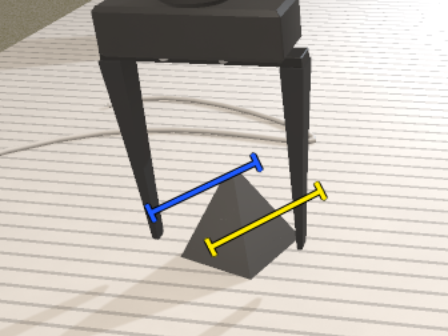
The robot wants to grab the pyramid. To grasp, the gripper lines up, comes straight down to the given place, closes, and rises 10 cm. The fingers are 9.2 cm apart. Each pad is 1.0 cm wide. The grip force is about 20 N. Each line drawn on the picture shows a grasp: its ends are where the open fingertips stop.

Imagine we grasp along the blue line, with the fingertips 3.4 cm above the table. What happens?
The fingers miss it, and close on air.
